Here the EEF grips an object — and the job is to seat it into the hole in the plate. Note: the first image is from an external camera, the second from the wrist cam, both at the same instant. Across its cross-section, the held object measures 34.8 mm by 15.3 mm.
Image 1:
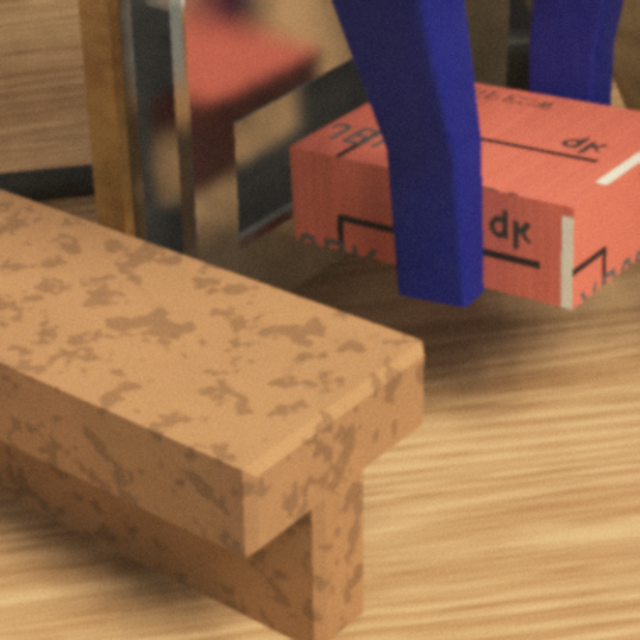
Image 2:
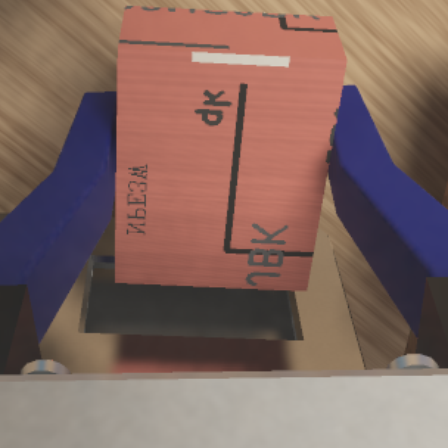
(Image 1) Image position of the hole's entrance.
x=317, y=140
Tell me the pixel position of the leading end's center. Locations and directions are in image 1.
x=359, y=154
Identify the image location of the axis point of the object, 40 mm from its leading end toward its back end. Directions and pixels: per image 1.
x=586, y=202
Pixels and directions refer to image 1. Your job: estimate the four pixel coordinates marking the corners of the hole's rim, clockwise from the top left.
x=238, y=125, x=388, y=43, x=387, y=153, x=243, y=242
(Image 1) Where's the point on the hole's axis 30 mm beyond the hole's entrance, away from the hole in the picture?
x=474, y=185
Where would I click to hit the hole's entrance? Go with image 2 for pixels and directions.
x=190, y=295
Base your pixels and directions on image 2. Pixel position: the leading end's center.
x=210, y=257
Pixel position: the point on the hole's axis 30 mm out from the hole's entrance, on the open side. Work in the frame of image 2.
x=201, y=165
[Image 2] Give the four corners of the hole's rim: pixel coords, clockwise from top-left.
x=93, y=258, x=284, y=265, x=298, y=336, x=83, y=328
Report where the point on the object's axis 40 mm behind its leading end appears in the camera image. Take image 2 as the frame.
x=227, y=73
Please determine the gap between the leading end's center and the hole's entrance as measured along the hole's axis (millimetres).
10.6 mm
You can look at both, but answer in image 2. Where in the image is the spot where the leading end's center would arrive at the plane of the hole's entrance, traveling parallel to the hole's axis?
x=206, y=301
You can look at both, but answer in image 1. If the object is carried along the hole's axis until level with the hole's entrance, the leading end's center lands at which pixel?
x=306, y=139
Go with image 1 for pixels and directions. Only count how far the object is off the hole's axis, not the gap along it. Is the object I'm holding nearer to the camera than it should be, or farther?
It's nearer than it should be.
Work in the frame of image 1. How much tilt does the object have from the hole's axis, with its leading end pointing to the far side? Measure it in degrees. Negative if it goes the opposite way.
1
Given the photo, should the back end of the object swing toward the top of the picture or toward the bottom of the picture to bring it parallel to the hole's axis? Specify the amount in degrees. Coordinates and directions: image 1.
Down, 3 deg
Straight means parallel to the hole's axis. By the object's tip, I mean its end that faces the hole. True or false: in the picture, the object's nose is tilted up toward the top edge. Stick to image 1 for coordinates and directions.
False
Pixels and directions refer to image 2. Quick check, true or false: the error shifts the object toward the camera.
True
